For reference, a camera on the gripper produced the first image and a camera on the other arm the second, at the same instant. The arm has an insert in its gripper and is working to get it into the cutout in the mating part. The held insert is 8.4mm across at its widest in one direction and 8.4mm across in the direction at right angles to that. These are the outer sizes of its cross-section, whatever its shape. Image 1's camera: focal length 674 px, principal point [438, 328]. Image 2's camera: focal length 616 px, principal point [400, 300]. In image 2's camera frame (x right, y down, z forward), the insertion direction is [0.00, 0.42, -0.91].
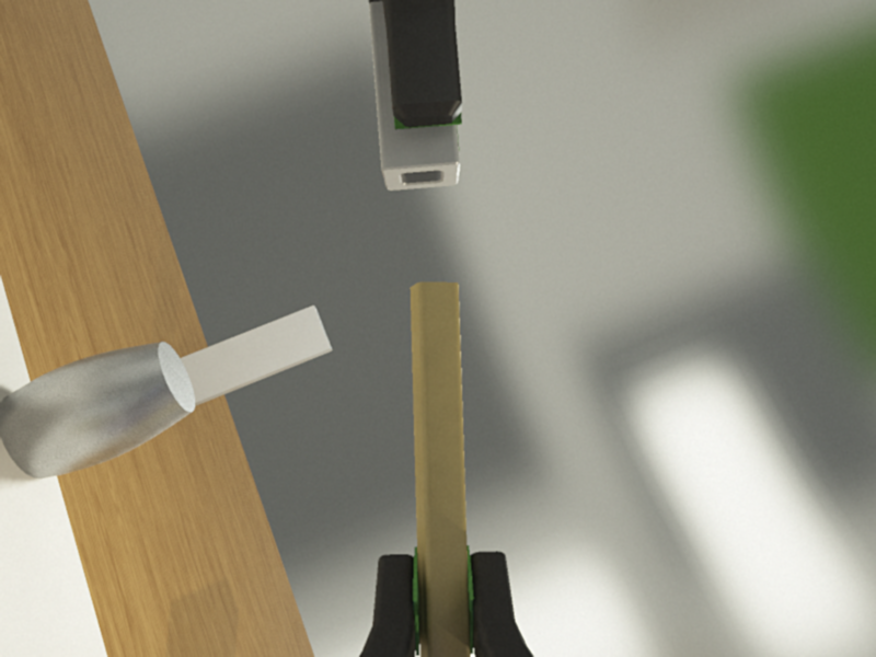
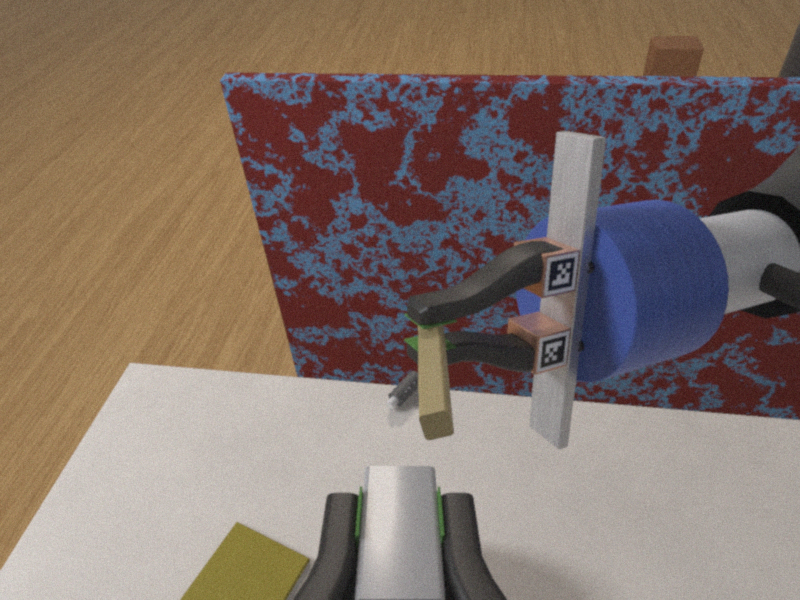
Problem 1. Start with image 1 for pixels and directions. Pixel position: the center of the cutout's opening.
[421, 178]
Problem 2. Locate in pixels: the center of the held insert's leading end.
[434, 285]
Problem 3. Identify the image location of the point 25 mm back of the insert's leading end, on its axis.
[437, 410]
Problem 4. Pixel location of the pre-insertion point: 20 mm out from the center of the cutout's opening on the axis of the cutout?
[428, 268]
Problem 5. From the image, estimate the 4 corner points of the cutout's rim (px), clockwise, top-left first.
[400, 173], [442, 170], [441, 182], [402, 185]
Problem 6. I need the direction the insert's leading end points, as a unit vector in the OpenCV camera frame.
[-0.03, -1.00, 0.09]
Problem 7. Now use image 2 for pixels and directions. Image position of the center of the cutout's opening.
[400, 492]
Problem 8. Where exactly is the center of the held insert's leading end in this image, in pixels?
[436, 425]
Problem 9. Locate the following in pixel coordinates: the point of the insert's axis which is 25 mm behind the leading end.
[434, 380]
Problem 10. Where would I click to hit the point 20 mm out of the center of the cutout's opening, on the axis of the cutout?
[400, 439]
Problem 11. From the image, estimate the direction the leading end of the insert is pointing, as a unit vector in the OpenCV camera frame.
[-0.02, 0.38, -0.93]
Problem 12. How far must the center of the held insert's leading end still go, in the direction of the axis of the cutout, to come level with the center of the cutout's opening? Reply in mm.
25 mm
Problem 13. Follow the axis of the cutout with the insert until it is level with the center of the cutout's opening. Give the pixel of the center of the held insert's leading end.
[442, 490]
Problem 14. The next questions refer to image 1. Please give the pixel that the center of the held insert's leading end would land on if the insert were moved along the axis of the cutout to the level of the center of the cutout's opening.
[424, 163]
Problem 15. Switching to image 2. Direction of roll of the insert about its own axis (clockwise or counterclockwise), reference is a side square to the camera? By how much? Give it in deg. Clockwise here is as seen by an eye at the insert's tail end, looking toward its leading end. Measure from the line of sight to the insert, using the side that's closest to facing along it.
12 degrees clockwise
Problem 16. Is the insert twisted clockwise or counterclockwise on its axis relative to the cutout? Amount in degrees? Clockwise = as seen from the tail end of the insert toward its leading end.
16 degrees clockwise
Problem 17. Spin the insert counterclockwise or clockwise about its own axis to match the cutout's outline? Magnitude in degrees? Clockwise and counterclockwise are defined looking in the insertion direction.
16 degrees counterclockwise
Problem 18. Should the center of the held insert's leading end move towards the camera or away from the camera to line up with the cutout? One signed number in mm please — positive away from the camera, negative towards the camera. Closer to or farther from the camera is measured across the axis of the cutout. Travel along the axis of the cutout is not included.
0
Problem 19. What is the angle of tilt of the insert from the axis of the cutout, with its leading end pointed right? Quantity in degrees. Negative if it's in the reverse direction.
-1
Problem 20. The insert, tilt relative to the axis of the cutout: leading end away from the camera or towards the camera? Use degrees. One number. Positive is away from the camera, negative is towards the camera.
-3
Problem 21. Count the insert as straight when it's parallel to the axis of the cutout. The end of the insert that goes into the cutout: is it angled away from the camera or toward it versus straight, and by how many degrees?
Toward the camera, 3°
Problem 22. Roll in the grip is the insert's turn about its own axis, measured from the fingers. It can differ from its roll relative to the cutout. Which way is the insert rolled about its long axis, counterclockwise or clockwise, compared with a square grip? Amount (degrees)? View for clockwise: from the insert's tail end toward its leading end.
16 degrees clockwise
